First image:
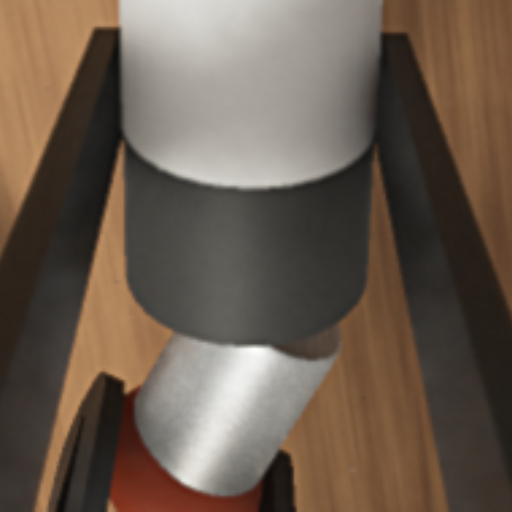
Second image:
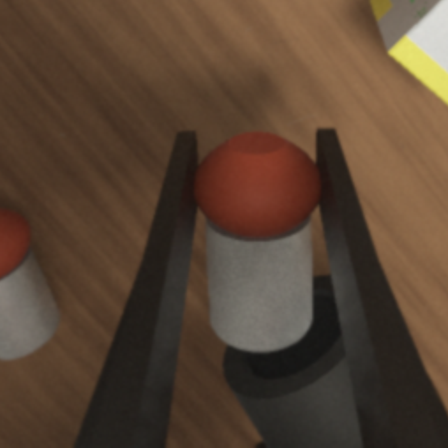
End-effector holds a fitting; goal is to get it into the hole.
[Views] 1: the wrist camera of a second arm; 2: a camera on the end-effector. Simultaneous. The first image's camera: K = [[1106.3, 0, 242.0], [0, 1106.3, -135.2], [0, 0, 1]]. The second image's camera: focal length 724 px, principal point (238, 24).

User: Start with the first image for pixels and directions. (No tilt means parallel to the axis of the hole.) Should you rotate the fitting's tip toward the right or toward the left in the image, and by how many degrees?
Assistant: Toward the left, 26°
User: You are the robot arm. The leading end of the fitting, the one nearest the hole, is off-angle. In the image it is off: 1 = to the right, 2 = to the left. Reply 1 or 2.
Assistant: 1
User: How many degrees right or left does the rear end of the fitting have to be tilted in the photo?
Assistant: 26° right.
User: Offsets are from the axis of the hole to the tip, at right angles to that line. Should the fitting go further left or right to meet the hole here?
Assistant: left
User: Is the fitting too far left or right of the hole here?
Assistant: right
